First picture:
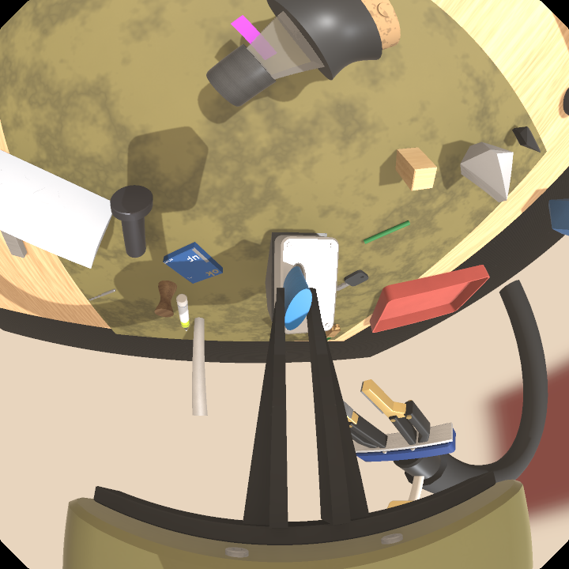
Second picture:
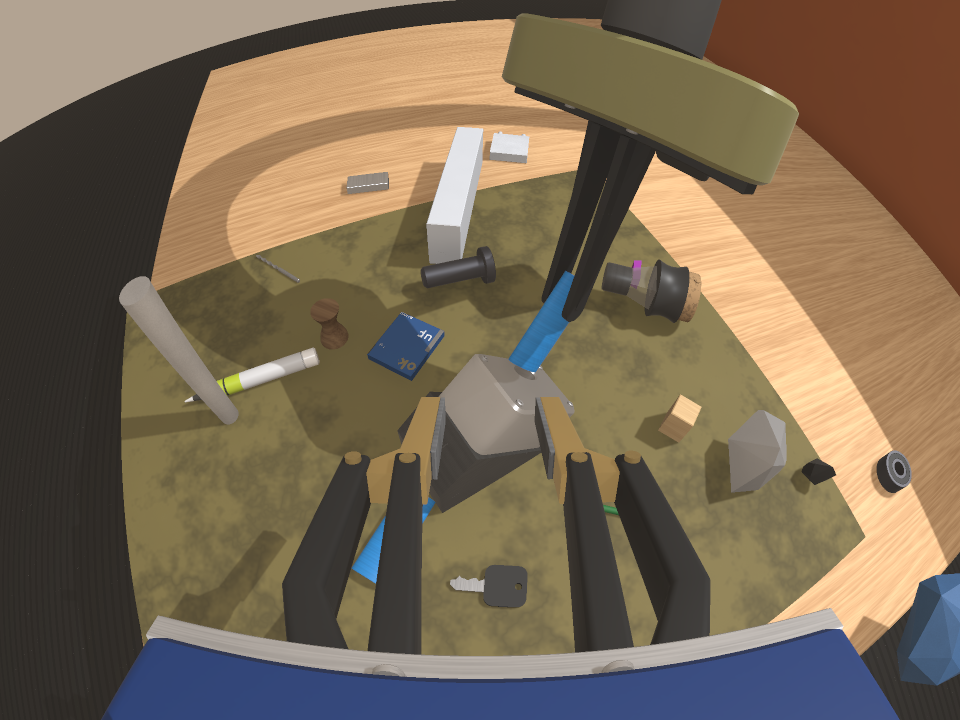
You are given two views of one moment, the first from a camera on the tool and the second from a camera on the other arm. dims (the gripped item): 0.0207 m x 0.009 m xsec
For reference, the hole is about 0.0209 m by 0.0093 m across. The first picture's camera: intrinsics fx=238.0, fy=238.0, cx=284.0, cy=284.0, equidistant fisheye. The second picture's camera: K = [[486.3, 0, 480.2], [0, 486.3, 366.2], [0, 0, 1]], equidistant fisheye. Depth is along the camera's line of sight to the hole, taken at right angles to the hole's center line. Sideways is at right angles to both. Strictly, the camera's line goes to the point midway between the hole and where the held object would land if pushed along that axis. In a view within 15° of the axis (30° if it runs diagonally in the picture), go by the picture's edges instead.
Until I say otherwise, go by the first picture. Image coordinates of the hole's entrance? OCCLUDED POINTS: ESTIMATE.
[297, 279]
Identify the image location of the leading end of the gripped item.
[291, 280]
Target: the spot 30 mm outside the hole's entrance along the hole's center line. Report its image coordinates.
[310, 290]
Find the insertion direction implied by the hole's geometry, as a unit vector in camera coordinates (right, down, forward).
[-0.18, -0.23, 0.96]
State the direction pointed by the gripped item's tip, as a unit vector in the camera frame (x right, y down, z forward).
[-0.02, -0.24, 0.97]
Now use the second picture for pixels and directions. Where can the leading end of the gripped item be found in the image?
[522, 365]
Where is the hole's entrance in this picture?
[526, 372]
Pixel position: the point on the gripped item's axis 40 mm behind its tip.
[561, 305]
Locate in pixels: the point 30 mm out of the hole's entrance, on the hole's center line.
[561, 333]
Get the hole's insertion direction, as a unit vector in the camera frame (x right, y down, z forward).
[-0.61, 0.70, 0.36]
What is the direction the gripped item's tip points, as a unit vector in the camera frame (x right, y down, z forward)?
[-0.51, 0.81, 0.29]
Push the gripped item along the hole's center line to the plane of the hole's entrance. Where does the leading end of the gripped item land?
[521, 366]
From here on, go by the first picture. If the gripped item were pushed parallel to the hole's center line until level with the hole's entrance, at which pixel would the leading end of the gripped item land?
[291, 279]
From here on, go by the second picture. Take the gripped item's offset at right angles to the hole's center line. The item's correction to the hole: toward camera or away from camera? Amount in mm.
Toward camera, 1.5 mm.
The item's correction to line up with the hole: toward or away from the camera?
Toward
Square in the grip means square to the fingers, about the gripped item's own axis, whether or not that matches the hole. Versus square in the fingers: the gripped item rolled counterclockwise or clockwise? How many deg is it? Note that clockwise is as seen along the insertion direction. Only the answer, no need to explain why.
clockwise, 24°
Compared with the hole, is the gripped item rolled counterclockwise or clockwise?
clockwise
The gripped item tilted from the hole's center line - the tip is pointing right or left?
right
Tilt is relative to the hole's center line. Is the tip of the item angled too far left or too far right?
Too far right
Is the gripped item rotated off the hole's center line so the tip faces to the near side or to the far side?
near side
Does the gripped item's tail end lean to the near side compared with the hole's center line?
no
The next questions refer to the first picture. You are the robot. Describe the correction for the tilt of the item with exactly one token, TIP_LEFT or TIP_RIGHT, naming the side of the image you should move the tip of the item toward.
TIP_LEFT
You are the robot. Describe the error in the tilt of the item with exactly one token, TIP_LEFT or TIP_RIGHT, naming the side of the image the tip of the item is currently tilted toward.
TIP_RIGHT
